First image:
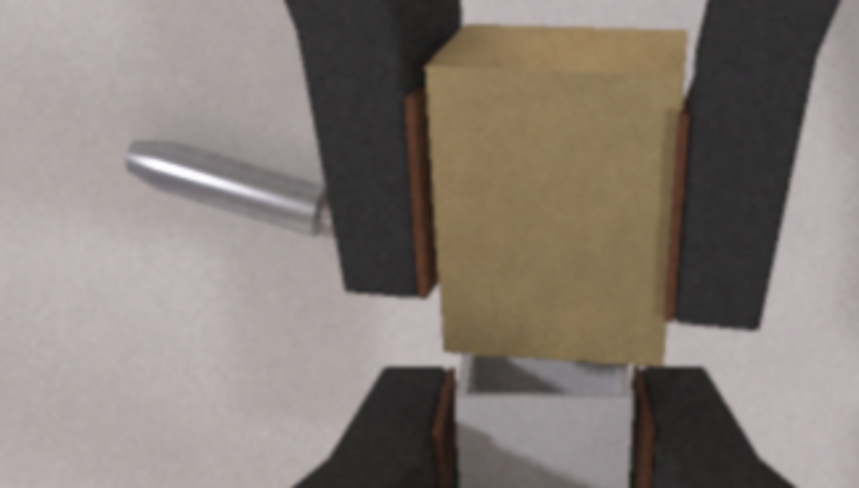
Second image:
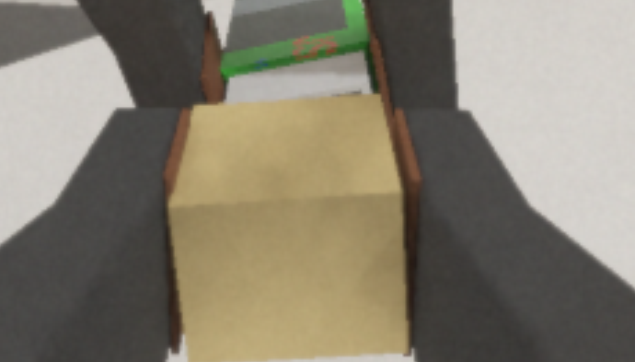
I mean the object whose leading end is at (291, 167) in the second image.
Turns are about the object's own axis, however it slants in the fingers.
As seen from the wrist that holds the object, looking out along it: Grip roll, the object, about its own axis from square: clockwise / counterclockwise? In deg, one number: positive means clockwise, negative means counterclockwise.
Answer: -4.4
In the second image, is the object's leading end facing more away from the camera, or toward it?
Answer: away
